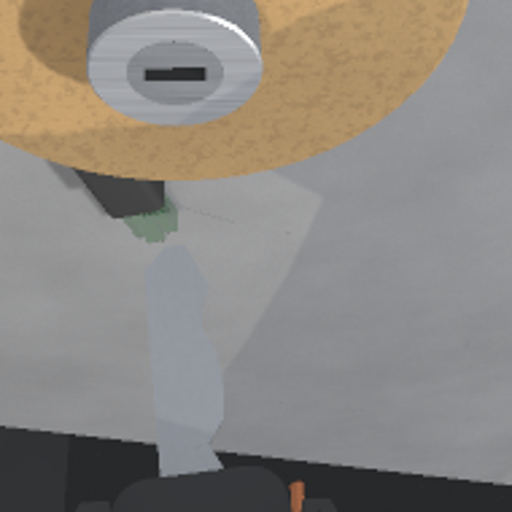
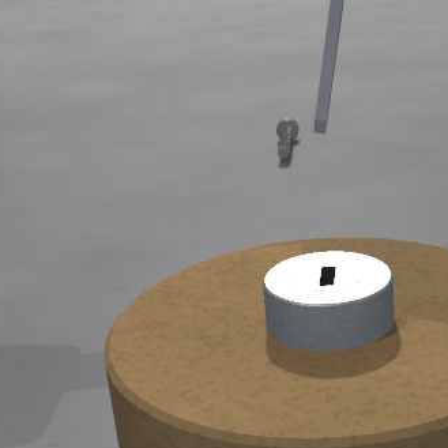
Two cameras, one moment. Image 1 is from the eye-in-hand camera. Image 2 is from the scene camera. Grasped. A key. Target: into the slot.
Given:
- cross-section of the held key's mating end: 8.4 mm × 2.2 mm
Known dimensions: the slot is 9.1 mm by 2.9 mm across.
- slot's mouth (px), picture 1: (175, 74)
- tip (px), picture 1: (174, 248)
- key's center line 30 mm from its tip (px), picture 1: (198, 493)
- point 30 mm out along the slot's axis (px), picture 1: (175, 251)
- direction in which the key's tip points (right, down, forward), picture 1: [-0.13, -0.90, 0.41]
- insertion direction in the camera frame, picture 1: [-0.06, -0.82, 0.57]
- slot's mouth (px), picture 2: (327, 276)
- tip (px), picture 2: (319, 131)
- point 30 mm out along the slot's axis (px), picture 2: (319, 129)
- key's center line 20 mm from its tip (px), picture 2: (334, 22)
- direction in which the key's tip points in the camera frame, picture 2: [-0.13, 0.91, 0.39]
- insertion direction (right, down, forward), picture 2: [0.06, 0.89, 0.45]
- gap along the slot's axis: 29.6 mm
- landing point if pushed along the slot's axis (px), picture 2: (327, 276)
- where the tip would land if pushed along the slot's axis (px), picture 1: (174, 74)

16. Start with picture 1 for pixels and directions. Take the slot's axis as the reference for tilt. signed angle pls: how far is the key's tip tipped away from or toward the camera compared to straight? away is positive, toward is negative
-10°

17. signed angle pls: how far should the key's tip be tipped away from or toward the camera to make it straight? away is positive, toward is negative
+10°

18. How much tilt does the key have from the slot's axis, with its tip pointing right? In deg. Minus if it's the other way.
-5

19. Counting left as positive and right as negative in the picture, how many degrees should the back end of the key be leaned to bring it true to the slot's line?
5°

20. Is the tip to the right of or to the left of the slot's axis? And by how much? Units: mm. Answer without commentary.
0.0 mm

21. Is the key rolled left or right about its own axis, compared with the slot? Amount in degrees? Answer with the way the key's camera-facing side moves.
0°

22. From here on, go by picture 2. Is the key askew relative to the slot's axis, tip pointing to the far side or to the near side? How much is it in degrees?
near side, 4°

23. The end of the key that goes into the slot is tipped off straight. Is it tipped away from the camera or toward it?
toward

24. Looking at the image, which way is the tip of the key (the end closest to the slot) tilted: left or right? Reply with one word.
left

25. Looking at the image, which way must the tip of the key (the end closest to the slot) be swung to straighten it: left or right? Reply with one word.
right
